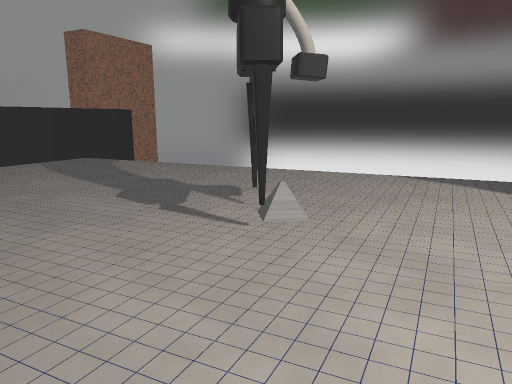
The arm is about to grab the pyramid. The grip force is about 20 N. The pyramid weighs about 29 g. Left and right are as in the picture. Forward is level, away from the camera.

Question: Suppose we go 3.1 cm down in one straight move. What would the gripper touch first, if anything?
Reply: The table
